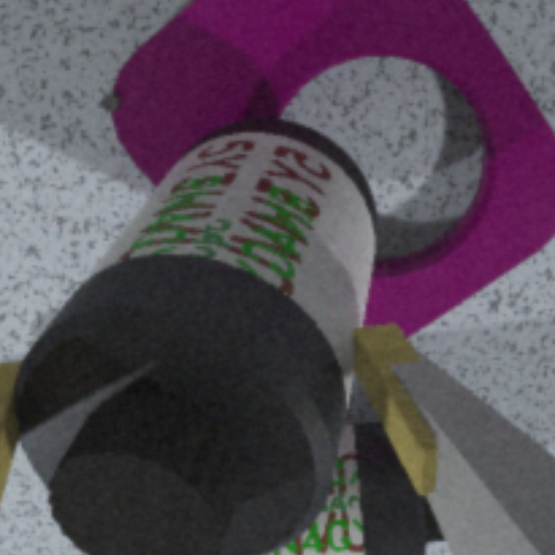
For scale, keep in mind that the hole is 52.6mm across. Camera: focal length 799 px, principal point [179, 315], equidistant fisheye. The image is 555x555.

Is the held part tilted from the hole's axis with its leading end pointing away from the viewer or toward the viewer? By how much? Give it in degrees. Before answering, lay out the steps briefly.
Leading end at [271, 216]
50 mm back along its center line: [215, 341]
If it were straight, that would be at [264, 321]
The difference has a component of 16.1 px away from the viewer
At about 5.47 px/mm, that's 16.1 / 5.47 = 2.9 mm
Its tail end leans asin(2.9 / 50) = 3° that way, so its leading end points toward the viewer
Answer: 3° toward
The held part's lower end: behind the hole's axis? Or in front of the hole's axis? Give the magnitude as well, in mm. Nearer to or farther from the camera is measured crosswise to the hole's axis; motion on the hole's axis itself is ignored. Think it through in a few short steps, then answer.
Leading end at [271, 216], hole at [381, 168]
Gap along the axis ≈ 15.9 mm
Pushed straight in, it lands at [273, 194]
Its miss has a component of 10.2 px away from the viewer
Scale that way ≈ 4.06 px/mm
Offset = 10.2 / 4.06 = 2.5 mm
Answer: 2.5 mm behind
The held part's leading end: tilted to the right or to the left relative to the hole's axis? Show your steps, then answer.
Leading end at [271, 216]
50 mm back along its center line: [215, 341]
If it were straight, that would be at [264, 321]
The difference has a component of 53.0 px to the left
At about 6.06 px/mm, that's 53.0 / 6.06 = 8.7 mm
Its tail end leans asin(8.7 / 50) = 10° that way, so its leading end points to the right
Answer: right
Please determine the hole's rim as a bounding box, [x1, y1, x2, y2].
[269, 57, 489, 271]
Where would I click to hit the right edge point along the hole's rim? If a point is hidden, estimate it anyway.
[489, 154]
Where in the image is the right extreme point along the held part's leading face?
[368, 209]
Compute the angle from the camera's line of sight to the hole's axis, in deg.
17
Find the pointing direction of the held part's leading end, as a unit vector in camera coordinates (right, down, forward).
[0.28, -0.51, 0.81]
